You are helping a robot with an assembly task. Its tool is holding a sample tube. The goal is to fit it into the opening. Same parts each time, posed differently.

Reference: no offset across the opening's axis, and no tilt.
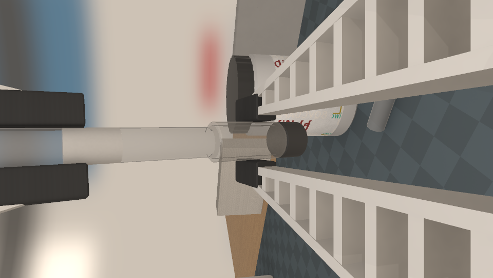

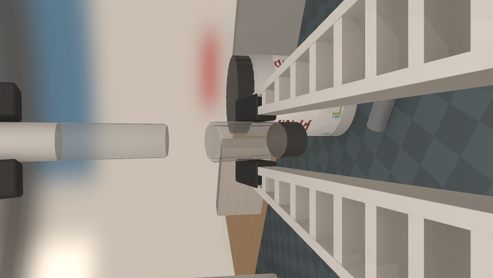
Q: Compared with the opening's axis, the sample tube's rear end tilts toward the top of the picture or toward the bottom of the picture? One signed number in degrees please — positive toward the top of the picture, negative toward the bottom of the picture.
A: 1
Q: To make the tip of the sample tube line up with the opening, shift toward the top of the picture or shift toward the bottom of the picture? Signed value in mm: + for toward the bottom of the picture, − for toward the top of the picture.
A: 1.0
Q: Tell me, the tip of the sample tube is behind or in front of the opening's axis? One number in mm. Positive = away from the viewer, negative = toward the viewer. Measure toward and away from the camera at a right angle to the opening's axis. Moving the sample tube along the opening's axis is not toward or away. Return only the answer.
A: -4.0
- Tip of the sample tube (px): [166, 140]
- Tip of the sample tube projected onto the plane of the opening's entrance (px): [216, 139]
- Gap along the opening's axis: 18.8 mm

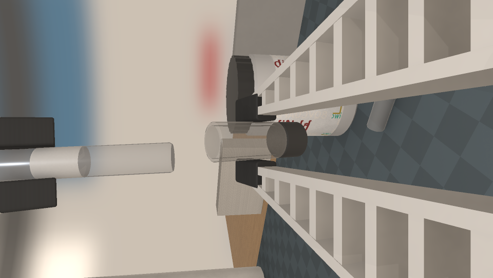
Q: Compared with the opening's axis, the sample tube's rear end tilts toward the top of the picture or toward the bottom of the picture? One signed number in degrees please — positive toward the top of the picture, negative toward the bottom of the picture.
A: 0
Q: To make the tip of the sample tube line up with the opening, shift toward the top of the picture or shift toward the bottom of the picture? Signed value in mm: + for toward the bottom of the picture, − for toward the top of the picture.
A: -5.1
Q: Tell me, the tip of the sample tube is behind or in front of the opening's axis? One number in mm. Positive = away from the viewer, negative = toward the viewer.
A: 7.5
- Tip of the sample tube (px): [172, 157]
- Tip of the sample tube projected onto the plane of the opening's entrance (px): [204, 155]
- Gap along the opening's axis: 13.2 mm

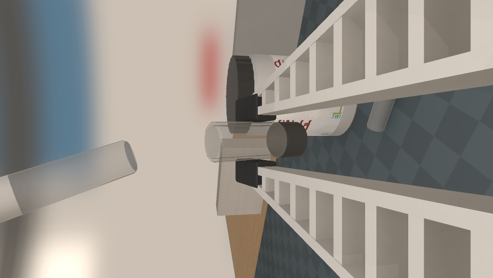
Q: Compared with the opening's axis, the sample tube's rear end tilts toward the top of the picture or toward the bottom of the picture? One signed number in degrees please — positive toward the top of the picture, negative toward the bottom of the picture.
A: -16
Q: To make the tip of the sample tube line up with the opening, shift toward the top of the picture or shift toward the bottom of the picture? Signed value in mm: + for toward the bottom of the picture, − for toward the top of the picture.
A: -3.7
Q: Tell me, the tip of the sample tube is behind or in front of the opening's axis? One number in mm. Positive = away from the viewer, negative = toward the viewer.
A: -0.9
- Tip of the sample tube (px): [130, 156]
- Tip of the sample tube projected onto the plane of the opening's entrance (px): [213, 151]
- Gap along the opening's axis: 30.2 mm

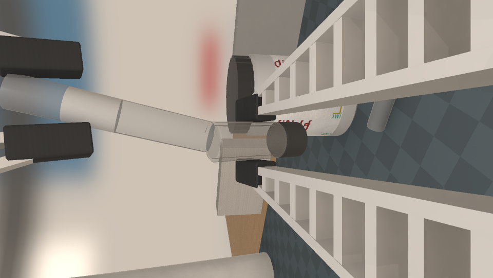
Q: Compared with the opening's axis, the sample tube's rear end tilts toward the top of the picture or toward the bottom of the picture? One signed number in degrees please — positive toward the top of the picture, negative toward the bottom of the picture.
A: 14
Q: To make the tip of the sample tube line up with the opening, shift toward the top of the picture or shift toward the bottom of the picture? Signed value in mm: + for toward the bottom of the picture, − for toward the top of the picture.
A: 1.8
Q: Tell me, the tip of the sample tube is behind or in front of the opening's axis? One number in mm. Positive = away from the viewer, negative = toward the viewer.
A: -3.5
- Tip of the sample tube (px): [210, 137]
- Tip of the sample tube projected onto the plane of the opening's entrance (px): [216, 137]
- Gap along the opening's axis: 2.5 mm
